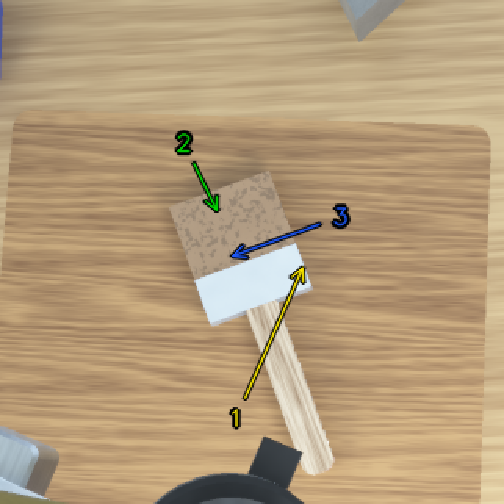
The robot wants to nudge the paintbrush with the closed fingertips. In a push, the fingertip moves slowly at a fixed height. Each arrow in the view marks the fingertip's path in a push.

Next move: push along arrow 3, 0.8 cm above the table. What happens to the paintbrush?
It slides, and turns counterclockwise by about 25° (seen from above).
